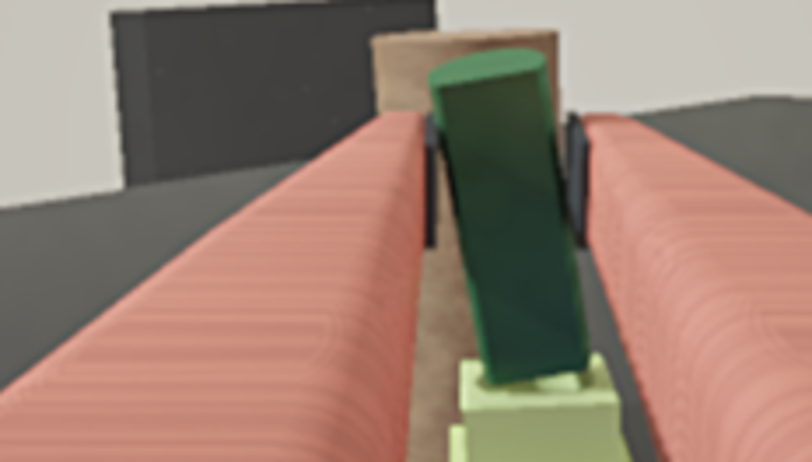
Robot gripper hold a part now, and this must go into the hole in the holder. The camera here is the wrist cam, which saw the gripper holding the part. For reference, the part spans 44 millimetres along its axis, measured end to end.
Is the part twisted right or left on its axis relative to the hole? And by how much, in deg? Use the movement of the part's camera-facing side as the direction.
left, 1°
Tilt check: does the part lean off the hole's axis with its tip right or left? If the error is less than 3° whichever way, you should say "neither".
right
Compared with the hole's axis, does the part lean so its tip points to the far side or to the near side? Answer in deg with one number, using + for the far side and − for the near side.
12
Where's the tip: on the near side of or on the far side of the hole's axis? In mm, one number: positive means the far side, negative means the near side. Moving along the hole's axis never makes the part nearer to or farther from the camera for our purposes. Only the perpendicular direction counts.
-3.4
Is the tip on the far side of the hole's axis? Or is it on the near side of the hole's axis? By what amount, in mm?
near side, 3.4 mm
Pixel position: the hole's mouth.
(535,379)
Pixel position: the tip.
(537,364)
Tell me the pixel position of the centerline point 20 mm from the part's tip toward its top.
(514,235)
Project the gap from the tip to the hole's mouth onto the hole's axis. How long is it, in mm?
3.2 mm
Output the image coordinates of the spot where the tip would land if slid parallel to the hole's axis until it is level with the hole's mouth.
(538,386)
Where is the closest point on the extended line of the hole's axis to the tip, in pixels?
(534,357)
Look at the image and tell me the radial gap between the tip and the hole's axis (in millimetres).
3.4 mm
